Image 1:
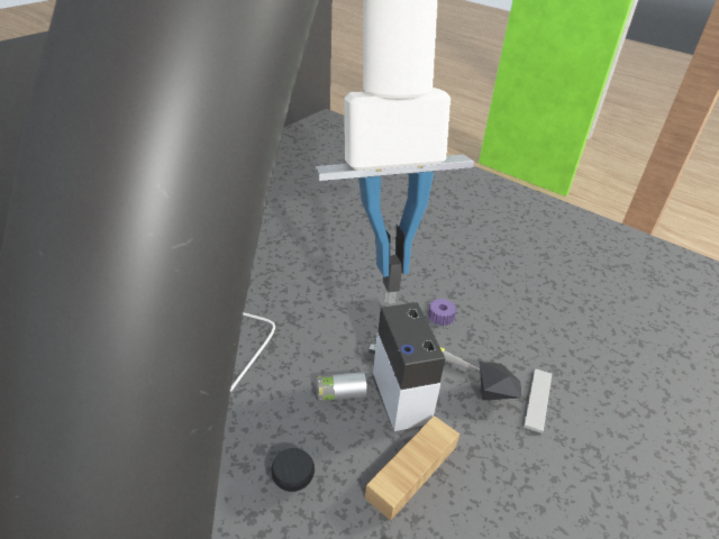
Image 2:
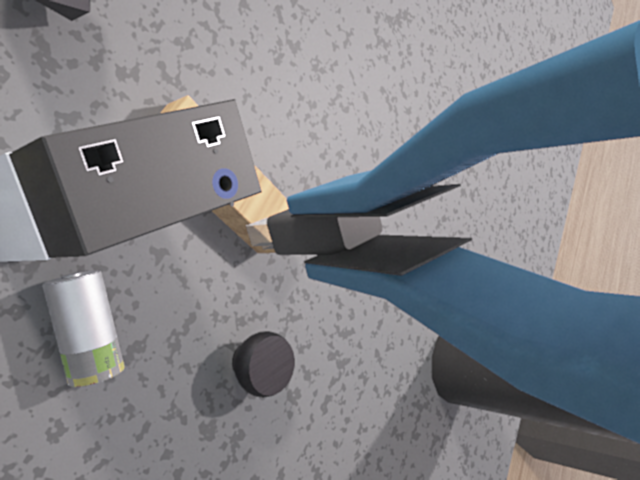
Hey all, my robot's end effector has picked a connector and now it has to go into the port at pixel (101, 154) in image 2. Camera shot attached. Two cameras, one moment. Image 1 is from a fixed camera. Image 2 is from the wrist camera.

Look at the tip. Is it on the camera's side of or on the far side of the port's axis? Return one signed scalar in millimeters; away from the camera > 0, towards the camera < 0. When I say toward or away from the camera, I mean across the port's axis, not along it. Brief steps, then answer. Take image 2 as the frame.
Image 2: tip at [263, 230], port at [101, 154]
Image 1: tip at [389, 299], port at [413, 313]
Let g be the gap along the axis, d the offset away from image 2's camera, and s the offset downward in image 2
s ≈ 33.7 mm
In image 2 it looks 34.3 mm out along the axis: 0.42 g + 0.89 d - 0.19 s = 34.3
In image 1 it looks 8.8 mm out along the axis: 0.73 g - 0.64 d - 0.23 s = 8.8
Solving: g = 44.4 mm, d = 24.8 mm
Final answer: 24.8
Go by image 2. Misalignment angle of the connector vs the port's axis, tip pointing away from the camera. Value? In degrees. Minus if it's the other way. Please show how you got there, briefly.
Tip at [263, 230]
30 mm back along its center line: [326, 225]
If it were straight, that would be at [331, 224]
The difference has a component of 5.6 px towards the camera
At about 2.6 px/mm, that's 5.6 / 2.6 = 2.2 mm
Its tail end leans asin(2.2 / 30) = 4° that way, so its tip points away from the camera
Final answer: 4
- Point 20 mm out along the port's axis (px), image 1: [416, 298]
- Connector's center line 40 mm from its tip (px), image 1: [393, 263]
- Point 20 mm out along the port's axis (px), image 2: [128, 144]
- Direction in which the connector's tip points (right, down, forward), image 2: [-0.65, 0.03, 0.76]
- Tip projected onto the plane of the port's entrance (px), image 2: [188, 236]
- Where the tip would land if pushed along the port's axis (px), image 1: [385, 334]
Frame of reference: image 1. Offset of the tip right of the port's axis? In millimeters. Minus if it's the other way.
-24.3
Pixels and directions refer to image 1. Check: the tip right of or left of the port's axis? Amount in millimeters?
Left, 24.3 mm
